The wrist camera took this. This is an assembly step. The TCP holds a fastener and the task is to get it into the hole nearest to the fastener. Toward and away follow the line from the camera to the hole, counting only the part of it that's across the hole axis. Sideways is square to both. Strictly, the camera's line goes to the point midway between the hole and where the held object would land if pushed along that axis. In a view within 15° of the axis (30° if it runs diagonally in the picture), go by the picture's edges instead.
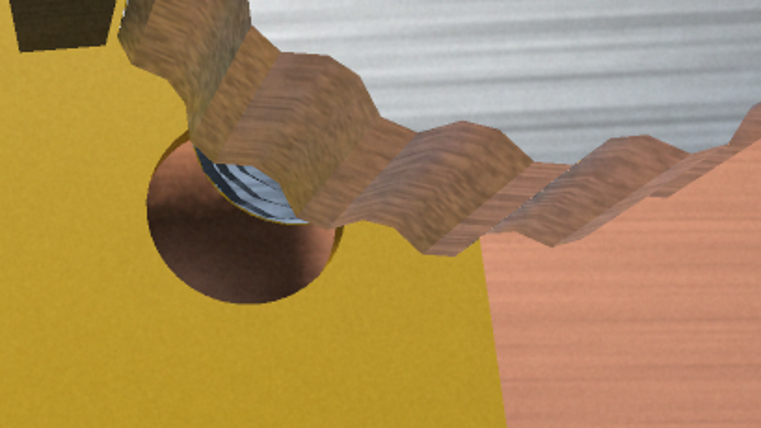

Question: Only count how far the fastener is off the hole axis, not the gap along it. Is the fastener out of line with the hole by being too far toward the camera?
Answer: Yes
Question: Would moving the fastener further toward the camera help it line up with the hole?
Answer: No
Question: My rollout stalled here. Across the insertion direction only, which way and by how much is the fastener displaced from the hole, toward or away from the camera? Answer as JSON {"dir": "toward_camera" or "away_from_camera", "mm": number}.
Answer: {"dir": "toward_camera", "mm": 1.1}
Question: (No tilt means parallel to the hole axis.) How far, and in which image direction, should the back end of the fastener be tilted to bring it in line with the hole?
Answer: 2° to the left
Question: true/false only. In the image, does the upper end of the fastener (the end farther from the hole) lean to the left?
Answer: false
